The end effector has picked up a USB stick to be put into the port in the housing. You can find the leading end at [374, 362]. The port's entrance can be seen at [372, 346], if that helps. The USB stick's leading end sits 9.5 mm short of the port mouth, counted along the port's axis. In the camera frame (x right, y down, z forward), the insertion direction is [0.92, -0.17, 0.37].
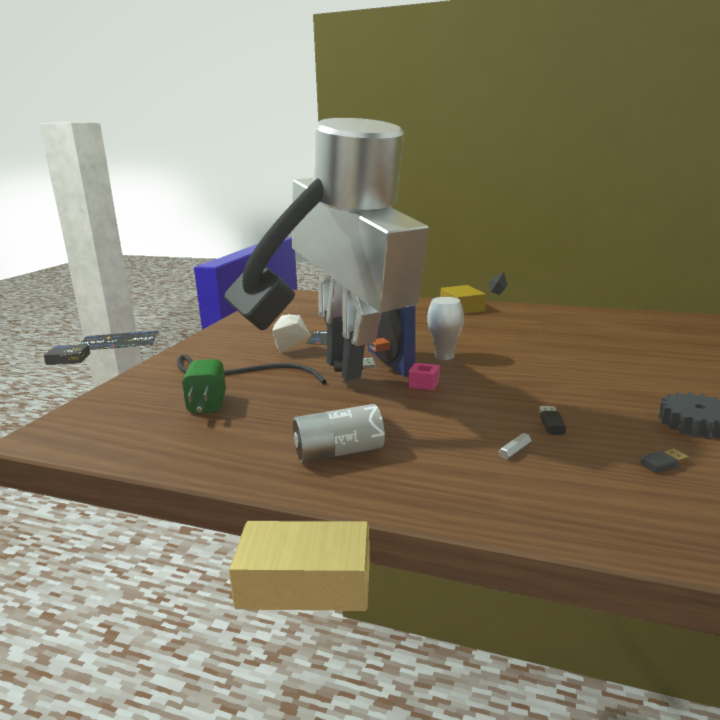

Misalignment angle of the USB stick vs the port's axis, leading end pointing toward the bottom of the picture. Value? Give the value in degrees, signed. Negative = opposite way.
6
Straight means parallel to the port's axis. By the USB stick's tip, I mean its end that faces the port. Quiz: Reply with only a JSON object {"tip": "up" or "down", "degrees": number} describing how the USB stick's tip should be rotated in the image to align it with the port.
{"tip": "up", "degrees": 6}
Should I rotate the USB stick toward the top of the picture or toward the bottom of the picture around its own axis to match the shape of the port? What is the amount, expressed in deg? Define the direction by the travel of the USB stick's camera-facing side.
Unclear from this view: probably between 41° up and 4° up. I'd look again from closer, or from another side.
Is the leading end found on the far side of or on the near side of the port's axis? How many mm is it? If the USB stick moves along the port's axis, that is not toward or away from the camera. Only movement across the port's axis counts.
Can't tell exactly from this view: probably between 27.0 mm to the near side and 16.0 mm to the near side. A closer look or another angle would help.
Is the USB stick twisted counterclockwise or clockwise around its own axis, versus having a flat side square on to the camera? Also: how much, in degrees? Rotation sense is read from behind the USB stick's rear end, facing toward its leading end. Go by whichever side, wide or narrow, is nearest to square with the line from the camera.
Unclear from this view: somewhere between 57° clockwise and 20° clockwise. I'd look again from closer, or from another side.
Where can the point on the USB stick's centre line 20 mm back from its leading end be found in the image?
[353, 364]
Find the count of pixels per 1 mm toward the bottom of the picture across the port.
1.0
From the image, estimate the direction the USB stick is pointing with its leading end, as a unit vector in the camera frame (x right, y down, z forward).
[0.98, -0.08, 0.17]
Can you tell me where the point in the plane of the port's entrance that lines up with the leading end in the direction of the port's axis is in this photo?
[383, 361]
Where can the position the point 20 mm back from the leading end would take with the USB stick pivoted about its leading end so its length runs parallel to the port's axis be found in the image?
[354, 366]
